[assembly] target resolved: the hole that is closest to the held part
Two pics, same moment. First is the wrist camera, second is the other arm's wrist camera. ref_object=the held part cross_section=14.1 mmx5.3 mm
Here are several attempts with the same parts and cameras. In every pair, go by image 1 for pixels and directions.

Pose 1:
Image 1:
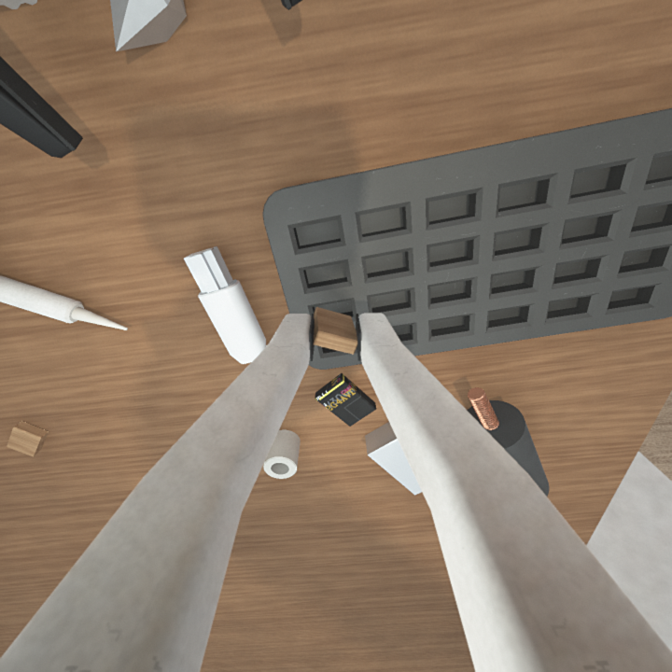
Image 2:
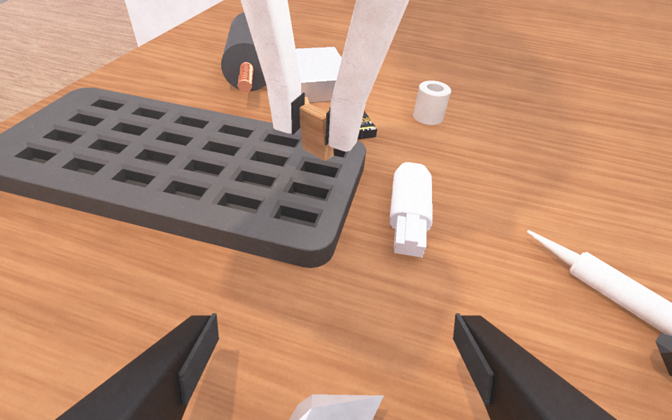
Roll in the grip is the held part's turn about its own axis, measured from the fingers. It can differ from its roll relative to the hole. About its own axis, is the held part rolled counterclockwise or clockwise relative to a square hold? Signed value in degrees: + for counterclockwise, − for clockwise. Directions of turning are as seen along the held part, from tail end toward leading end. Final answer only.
-19
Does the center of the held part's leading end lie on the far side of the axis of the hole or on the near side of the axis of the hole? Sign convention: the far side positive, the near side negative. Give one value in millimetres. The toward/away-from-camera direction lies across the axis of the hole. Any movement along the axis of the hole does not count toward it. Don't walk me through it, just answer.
-2.7
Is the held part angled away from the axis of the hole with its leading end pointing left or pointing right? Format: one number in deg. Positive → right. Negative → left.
-5
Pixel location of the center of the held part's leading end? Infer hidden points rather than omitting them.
(331, 317)

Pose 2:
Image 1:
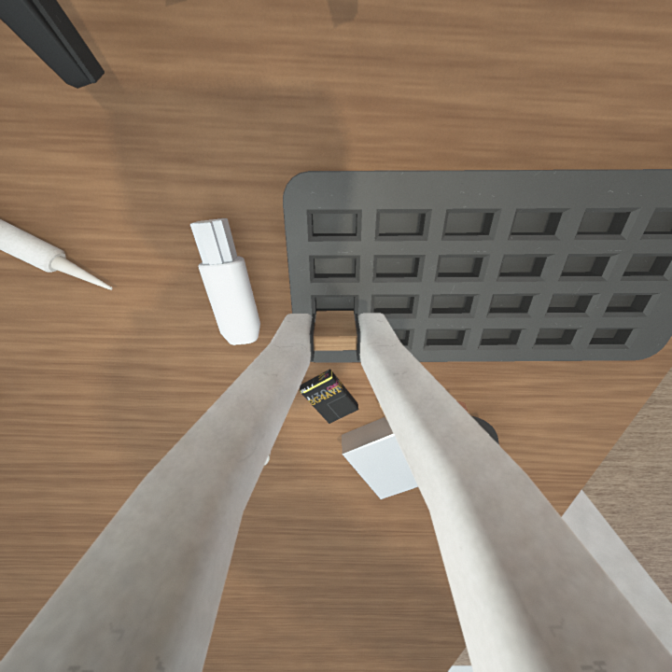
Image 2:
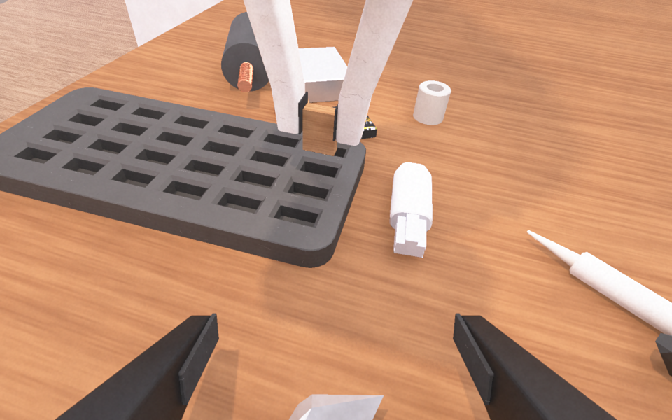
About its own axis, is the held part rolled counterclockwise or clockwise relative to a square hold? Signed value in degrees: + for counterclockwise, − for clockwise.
0
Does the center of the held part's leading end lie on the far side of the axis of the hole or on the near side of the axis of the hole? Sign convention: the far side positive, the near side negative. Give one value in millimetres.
0.0
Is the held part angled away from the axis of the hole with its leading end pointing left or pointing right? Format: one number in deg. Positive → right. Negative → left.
0
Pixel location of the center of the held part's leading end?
(335, 316)

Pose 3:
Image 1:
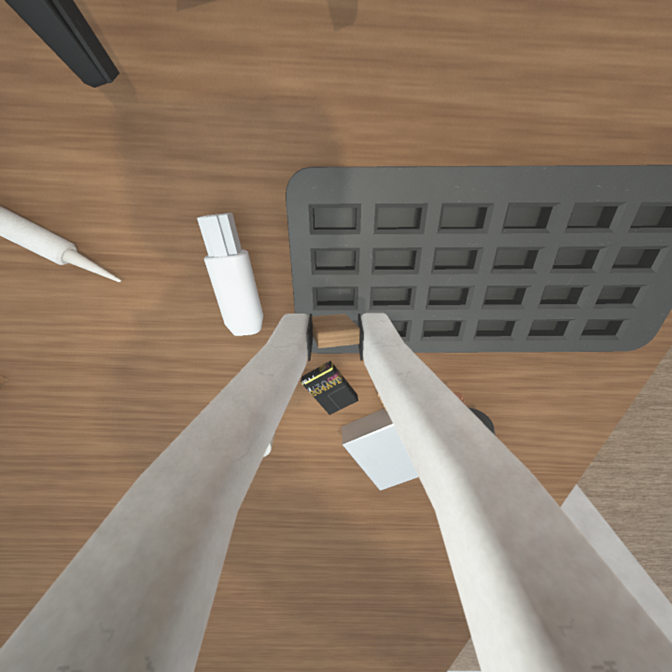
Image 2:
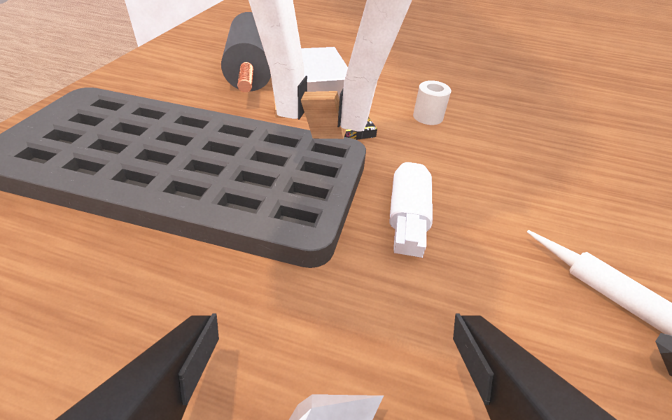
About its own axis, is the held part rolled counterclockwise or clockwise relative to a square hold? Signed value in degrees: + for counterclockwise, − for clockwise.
1
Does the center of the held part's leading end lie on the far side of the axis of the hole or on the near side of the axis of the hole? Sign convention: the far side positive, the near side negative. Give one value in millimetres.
3.3
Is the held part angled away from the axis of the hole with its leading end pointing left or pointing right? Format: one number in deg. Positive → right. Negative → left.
-12
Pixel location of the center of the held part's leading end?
(327, 321)
